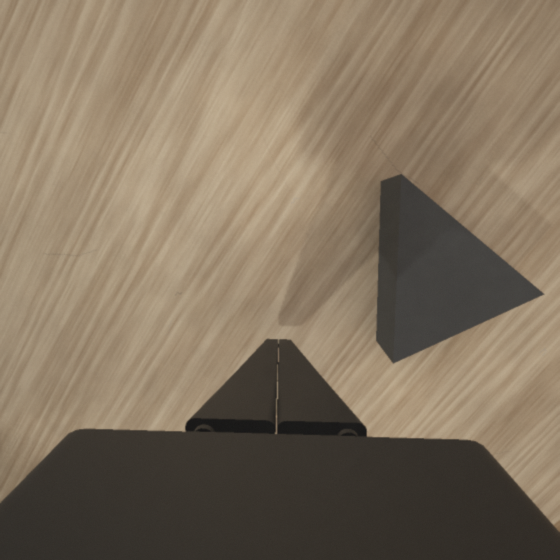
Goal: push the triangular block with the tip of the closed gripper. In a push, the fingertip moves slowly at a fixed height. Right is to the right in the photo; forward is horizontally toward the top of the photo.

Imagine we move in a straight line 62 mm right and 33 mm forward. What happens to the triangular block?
It slides along with almost no turn.
